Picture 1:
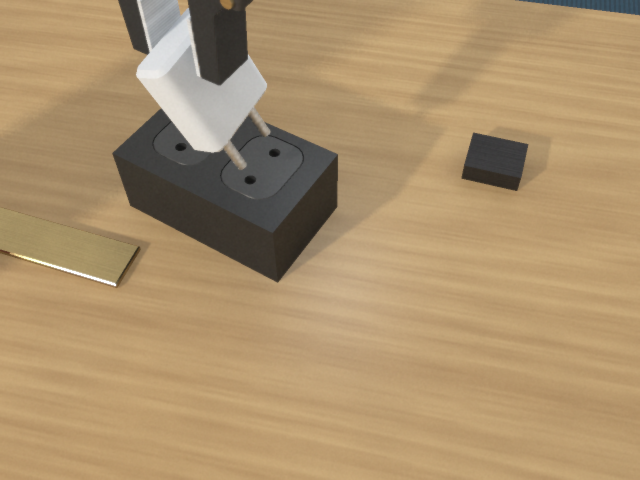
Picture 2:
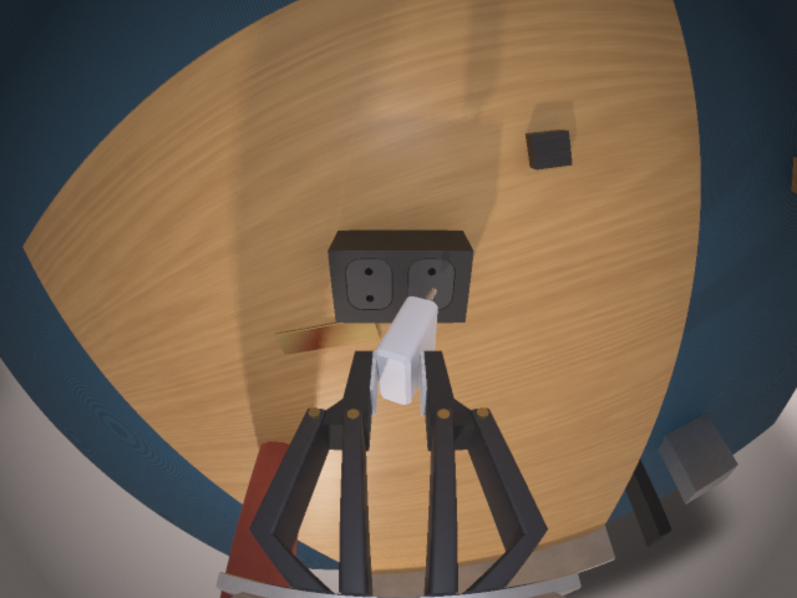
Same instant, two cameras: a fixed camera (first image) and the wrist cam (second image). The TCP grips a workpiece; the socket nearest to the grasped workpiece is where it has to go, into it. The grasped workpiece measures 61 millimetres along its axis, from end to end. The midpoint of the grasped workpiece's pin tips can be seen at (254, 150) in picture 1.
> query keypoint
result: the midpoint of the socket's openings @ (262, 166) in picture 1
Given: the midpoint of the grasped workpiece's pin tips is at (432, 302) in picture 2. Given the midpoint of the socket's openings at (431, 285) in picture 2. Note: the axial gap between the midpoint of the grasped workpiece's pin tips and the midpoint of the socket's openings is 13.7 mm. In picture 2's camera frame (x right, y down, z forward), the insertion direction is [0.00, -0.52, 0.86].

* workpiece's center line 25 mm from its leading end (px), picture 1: (224, 107)
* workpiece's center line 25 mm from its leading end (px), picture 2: (418, 331)
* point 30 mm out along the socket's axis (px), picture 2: (435, 311)
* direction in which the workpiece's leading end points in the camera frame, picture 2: [0.38, -0.61, 0.69]
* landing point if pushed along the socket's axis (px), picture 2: (430, 291)
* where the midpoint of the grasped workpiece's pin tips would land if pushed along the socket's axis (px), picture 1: (257, 172)

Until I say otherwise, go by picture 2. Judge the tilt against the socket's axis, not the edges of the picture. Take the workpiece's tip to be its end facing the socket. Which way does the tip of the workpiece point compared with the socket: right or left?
Right

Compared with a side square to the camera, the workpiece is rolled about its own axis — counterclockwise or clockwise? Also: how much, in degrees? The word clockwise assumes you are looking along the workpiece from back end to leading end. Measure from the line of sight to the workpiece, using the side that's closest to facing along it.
18 degrees counterclockwise

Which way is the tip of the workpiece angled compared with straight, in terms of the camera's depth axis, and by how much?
Toward the camera, 5°

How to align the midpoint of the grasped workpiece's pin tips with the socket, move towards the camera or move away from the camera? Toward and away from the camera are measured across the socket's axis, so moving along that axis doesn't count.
towards

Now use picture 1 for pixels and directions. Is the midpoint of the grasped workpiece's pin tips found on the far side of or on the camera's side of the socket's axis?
camera's side
